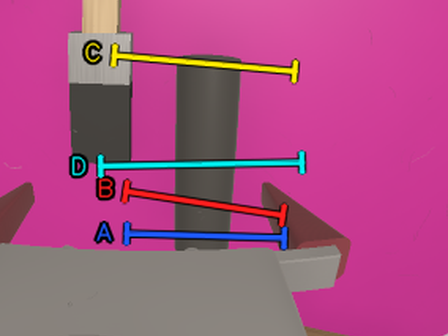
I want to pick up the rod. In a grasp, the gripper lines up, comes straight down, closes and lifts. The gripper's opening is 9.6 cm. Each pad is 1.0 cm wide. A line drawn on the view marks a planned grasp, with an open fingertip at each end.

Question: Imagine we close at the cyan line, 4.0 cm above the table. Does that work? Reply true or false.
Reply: false
